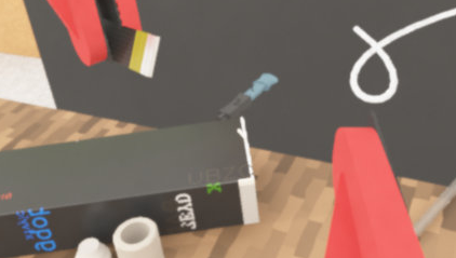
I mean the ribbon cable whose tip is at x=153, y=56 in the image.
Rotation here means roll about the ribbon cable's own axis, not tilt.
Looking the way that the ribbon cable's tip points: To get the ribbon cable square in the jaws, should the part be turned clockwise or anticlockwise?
clockwise
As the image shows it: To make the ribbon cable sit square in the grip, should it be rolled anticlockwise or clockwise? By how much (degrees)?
anticlockwise, 29°
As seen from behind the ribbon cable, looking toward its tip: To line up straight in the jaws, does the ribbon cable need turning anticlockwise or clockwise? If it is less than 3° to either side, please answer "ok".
clockwise
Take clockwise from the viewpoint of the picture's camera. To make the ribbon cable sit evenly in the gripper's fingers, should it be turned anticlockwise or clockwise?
anticlockwise
